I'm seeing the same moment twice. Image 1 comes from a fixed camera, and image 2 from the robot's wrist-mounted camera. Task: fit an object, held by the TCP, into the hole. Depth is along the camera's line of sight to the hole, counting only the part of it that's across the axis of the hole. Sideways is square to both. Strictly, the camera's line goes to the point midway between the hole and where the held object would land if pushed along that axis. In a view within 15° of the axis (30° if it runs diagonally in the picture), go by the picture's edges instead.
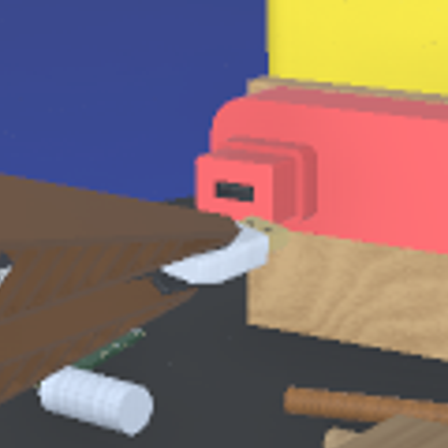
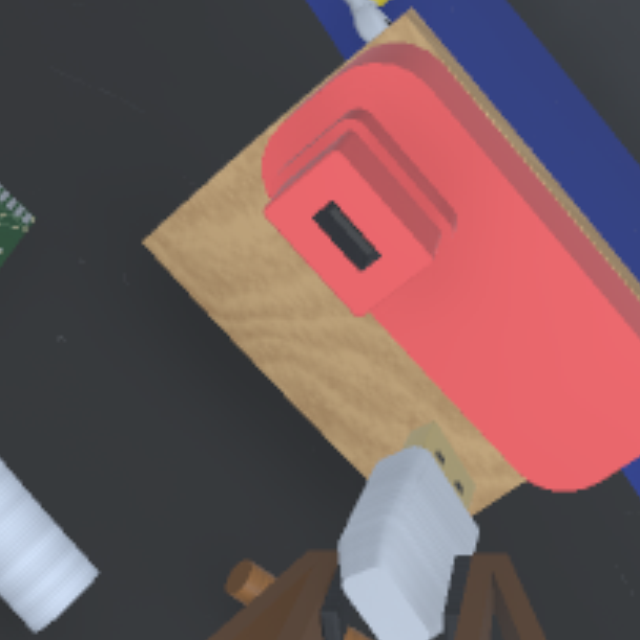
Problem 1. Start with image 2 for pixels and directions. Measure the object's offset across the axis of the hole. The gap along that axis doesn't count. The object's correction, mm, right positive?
-26 mm
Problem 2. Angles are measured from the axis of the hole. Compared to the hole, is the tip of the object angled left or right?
Right.
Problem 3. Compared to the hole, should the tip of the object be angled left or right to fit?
Left.
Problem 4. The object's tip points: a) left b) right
b
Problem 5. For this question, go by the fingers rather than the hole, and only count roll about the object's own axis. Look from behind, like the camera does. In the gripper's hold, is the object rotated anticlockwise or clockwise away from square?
It's rotated anticlockwise by 27 degrees.
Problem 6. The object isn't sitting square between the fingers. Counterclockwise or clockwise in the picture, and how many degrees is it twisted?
Counterclockwise, 27°
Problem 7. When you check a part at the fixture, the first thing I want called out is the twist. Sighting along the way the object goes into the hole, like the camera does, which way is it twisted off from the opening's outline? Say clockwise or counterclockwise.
clockwise
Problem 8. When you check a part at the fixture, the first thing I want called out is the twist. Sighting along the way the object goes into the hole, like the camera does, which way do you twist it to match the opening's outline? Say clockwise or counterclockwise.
counterclockwise
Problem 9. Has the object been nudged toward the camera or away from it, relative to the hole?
Away from it
